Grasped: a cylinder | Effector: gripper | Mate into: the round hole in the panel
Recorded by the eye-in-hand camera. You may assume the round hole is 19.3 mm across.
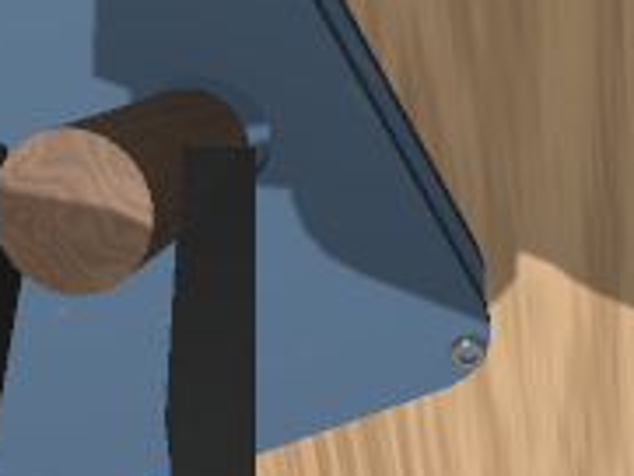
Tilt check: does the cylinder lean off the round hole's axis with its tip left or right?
right

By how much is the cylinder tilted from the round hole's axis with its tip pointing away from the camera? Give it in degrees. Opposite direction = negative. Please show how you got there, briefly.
Tip at [188, 151]
30 mm back along its center line: [114, 190]
If it were straight, that would be at [146, 273]
The difference has a component of 60.2 px towards the camera
At about 7.17 px/mm, that's 60.2 / 7.17 = 8.4 mm
Its tail end leans asin(8.4 / 30) = 16° that way, so its tip points away from the camera
Answer: 16
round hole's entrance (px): [202, 138]
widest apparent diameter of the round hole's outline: 137 px
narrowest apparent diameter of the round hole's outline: 119 px
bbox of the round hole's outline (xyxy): [135, 76, 270, 197]
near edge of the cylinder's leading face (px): [211, 94]
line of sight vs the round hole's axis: 29°
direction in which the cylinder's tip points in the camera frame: [0.20, -0.20, 0.96]
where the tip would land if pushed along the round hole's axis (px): [193, 137]
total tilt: 21°
